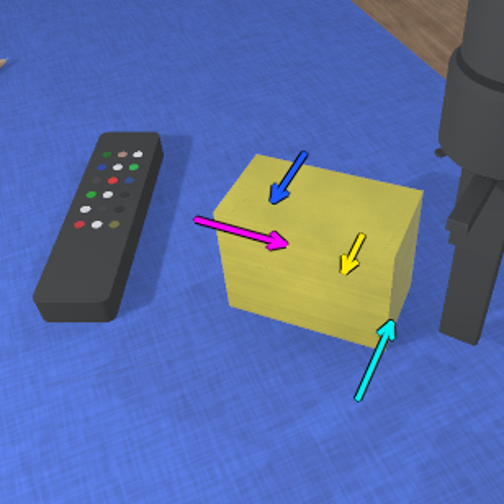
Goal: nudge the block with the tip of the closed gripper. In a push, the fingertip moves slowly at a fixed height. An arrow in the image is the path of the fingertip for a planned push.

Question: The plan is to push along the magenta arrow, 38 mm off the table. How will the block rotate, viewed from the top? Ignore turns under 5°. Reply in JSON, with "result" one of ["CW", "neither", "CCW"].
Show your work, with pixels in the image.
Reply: The push goes from [196, 219] to [284, 244].
In the image, it goes mostly right.
The center of mass is at [320, 252].
The push's line passes through the center of mass.
Pushing right, through the center of mass, slides it with almost no turn.
Answer: {"result": "neither"}
